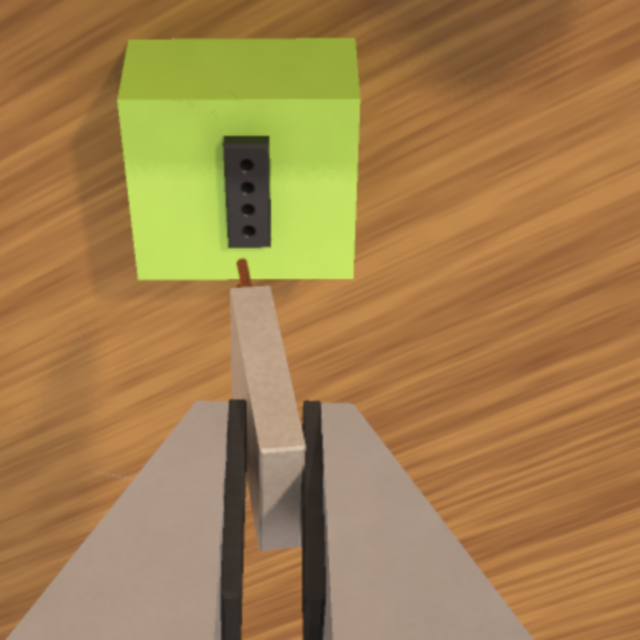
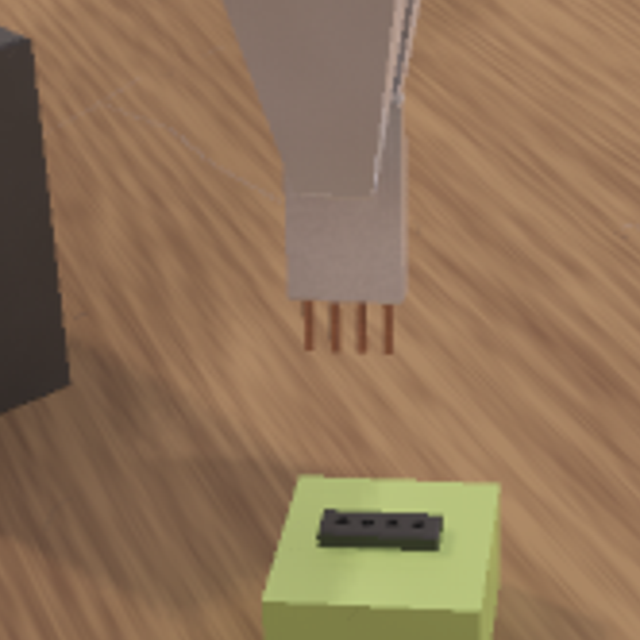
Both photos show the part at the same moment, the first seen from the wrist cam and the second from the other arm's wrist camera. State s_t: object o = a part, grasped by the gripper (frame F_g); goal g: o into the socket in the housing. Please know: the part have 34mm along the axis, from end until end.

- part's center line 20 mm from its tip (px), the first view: (263, 409)
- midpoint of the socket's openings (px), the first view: (247, 199)
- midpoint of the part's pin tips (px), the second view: (349, 351)
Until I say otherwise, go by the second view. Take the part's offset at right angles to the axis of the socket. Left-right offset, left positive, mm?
3 mm
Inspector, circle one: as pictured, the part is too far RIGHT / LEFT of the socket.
Left
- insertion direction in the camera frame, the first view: [0.00, -0.73, 0.69]
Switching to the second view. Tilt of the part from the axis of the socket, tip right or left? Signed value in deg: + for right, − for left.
-1
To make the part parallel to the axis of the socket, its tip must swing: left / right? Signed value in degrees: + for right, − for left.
1
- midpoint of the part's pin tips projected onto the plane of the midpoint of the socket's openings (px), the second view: (355, 521)
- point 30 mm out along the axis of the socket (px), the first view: (242, 339)
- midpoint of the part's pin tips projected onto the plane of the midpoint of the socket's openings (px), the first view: (246, 178)
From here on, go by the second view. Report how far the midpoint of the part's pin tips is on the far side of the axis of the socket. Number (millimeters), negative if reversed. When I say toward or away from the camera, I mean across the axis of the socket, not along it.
0
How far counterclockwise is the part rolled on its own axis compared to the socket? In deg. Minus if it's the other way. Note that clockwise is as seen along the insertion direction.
-2
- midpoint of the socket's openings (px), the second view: (380, 522)
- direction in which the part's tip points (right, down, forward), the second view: [0.00, 0.93, 0.37]
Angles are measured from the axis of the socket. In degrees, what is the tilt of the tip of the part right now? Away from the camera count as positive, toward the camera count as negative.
-8°
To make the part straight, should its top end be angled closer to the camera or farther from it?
It should be angled closer to the camera.
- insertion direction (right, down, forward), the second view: [0.00, 0.87, 0.50]
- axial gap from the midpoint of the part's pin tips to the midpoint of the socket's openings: 26 mm
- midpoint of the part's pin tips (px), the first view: (242, 298)
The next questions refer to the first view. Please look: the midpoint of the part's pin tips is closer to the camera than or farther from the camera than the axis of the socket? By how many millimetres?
3 mm closer
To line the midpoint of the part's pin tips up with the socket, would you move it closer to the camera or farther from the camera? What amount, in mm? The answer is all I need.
3 mm farther
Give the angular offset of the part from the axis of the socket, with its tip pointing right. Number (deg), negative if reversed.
-8
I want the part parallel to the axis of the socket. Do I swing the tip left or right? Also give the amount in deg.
8° right
